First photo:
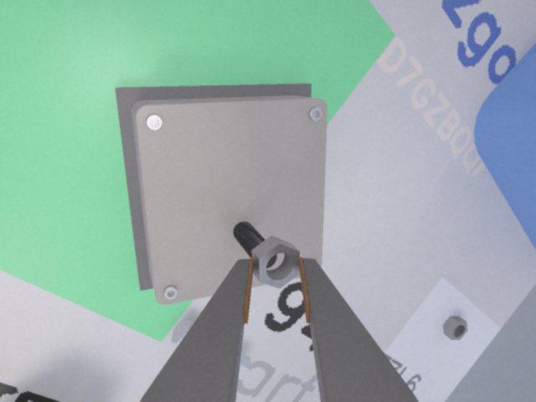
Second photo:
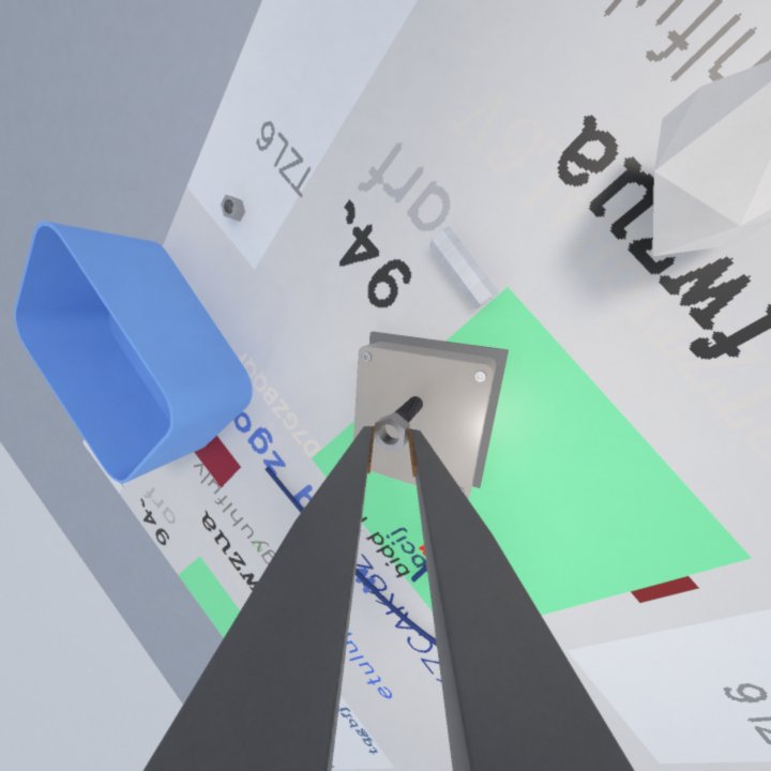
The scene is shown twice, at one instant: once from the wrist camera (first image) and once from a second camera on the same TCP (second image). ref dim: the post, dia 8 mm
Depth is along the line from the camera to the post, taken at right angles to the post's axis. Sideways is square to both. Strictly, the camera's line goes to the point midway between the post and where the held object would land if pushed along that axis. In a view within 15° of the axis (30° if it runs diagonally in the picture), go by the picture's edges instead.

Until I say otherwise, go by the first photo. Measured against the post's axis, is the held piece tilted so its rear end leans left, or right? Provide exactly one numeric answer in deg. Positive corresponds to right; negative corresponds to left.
0

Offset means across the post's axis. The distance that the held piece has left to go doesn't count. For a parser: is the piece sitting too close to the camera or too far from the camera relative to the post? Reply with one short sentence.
It is too close to the camera.
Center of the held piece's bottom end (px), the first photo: (271, 257)
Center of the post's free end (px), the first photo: (266, 258)
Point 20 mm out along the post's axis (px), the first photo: (292, 288)
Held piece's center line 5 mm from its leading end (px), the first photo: (277, 264)
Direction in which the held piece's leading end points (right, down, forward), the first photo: [-0.36, -0.29, 0.89]
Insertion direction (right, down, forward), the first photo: [-0.36, -0.29, 0.89]
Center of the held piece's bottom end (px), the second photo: (394, 428)
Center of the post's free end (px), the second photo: (399, 420)
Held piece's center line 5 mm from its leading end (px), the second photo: (390, 433)
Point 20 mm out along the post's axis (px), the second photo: (380, 438)
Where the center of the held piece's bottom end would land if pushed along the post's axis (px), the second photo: (398, 425)
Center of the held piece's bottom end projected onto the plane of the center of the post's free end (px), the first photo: (266, 251)
